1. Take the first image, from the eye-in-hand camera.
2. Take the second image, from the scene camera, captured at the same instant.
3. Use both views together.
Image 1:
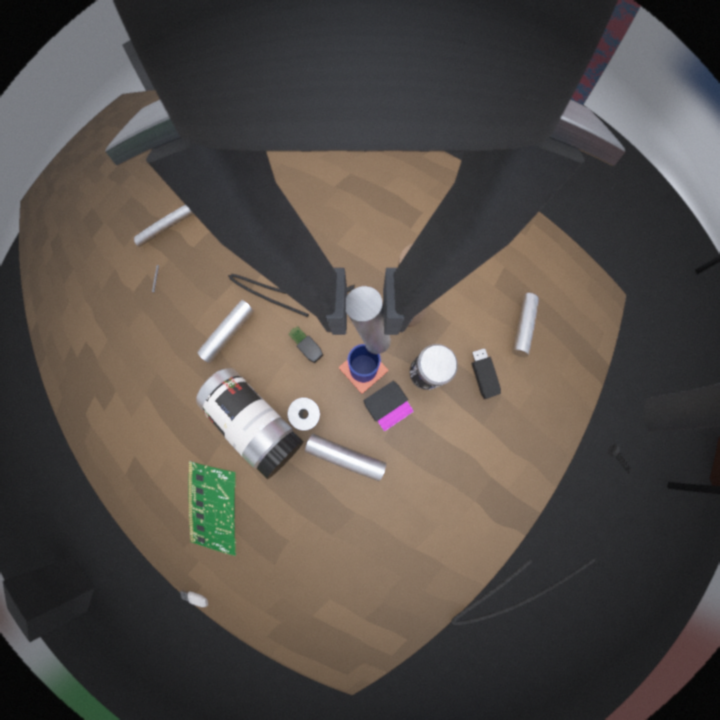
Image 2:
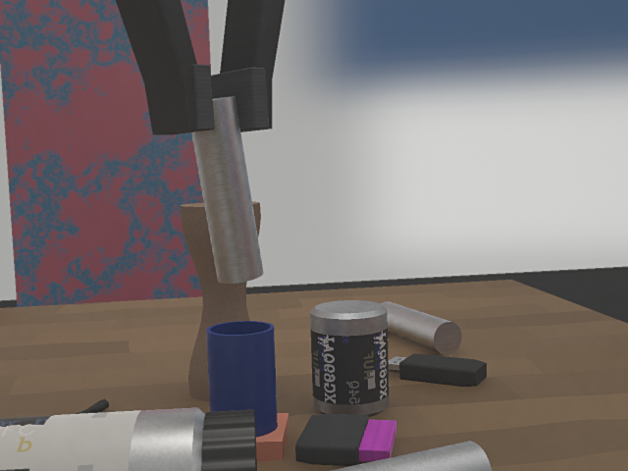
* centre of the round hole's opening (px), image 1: [364, 359]
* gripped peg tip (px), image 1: [377, 341]
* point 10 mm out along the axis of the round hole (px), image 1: [364, 357]
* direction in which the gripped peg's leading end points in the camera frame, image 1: [0.14, 0.19, 0.97]
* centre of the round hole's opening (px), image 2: [240, 327]
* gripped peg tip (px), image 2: [240, 276]
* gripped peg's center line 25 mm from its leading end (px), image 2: [230, 213]
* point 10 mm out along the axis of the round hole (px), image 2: [239, 301]
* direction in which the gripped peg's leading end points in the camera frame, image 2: [0.14, 0.97, 0.22]
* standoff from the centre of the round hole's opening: 17.3 mm
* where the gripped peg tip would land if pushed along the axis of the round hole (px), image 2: [242, 320]
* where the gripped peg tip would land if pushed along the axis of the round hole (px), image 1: [376, 347]

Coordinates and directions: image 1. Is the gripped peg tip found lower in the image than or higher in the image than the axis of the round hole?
higher

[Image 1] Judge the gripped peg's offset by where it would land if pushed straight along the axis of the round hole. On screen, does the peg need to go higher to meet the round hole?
No

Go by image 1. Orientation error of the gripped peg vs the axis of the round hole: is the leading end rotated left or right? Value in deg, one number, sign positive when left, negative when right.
-9

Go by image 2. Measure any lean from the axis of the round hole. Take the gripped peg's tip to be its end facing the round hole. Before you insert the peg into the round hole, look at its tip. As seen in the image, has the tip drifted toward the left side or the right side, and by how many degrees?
The right side, 7 degrees

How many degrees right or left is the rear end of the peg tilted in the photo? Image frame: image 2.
7° left.
